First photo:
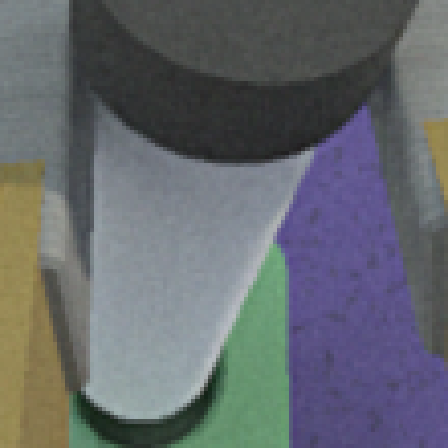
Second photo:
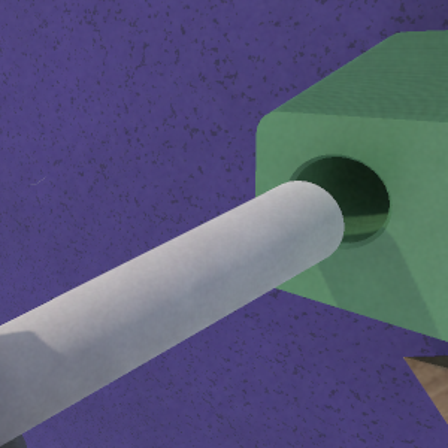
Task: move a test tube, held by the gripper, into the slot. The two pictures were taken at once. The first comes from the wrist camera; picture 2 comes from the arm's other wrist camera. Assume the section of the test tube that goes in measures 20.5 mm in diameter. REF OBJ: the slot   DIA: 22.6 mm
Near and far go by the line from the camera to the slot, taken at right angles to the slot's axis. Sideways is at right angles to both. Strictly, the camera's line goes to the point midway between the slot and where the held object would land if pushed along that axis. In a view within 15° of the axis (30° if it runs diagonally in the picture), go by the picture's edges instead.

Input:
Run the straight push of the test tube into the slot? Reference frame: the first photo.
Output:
Not yet. Tilt the test tube's tail end 5 degrees left and 4 degrees down in the image, pivoting on its leading end. Shift the test tube 2 mm down in the image. Then guide it straight in.
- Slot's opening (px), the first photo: (143, 369)
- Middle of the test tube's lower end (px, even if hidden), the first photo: (141, 346)
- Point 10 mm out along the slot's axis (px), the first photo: (141, 357)
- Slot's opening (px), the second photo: (335, 203)
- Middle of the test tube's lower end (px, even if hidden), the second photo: (303, 221)
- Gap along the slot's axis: 10 mm
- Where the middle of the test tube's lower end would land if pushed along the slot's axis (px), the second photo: (328, 202)
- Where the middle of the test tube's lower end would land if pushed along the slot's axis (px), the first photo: (143, 358)
